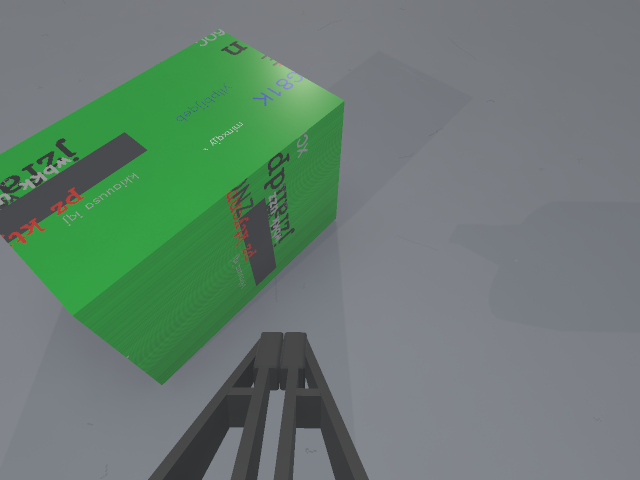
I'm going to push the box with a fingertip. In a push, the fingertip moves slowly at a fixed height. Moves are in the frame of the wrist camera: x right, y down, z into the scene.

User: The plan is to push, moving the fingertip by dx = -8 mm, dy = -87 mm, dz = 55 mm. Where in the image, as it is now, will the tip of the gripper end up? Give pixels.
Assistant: [277, 109]

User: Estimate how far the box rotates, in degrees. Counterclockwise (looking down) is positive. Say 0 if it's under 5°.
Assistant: 20
